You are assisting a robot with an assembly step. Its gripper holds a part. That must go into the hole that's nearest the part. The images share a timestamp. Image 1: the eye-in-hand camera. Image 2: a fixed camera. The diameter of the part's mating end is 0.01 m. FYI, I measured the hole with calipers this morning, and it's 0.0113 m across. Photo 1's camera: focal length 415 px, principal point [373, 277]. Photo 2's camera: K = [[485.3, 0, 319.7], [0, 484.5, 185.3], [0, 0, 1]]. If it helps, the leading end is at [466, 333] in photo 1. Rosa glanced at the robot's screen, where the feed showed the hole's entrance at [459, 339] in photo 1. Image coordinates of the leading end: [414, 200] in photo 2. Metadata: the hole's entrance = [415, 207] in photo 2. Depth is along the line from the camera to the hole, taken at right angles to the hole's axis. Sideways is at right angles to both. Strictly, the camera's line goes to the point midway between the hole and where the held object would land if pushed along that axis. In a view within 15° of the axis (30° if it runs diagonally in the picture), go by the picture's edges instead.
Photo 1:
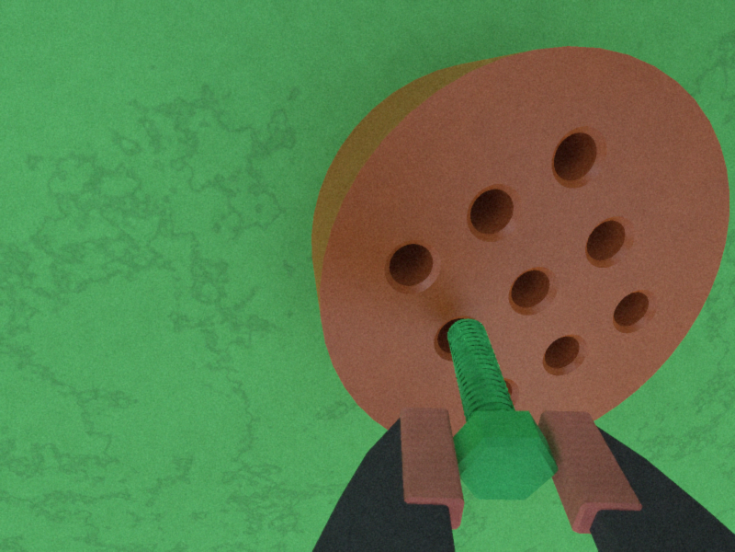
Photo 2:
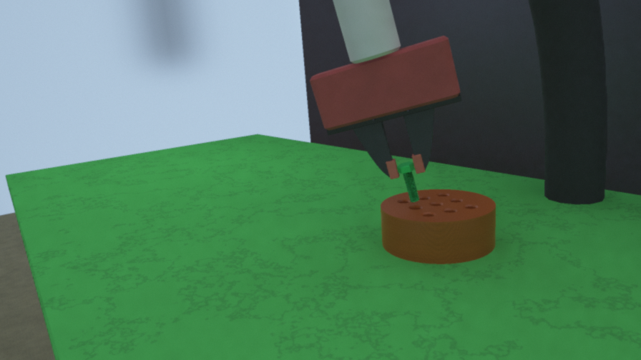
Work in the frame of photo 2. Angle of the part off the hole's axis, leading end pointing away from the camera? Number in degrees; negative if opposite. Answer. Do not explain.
4

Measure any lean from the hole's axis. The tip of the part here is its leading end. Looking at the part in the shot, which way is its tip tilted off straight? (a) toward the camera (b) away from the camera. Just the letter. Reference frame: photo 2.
b

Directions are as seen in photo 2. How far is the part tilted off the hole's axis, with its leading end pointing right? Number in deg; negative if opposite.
12

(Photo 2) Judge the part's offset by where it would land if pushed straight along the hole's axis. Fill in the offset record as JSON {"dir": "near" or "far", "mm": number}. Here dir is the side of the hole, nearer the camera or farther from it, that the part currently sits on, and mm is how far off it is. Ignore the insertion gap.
{"dir": "far", "mm": 5.4}

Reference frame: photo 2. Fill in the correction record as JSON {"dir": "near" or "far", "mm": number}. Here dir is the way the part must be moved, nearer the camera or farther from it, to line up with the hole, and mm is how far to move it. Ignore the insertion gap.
{"dir": "near", "mm": 5.4}
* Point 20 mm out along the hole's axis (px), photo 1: [491, 384]
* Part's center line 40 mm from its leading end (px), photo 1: [506, 472]
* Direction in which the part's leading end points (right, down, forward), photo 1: [0.02, -0.47, 0.88]
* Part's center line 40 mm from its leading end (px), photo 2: [405, 164]
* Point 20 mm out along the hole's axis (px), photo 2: [414, 188]
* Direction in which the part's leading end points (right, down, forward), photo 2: [0.30, 0.92, 0.26]
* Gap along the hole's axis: 5.9 mm
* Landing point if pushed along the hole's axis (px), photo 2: [415, 205]
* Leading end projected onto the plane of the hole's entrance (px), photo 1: [457, 322]

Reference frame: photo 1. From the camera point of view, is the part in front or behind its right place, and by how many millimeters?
In front, 4.8 mm

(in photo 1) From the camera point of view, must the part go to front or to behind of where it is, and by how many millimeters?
To behind, 4.8 mm
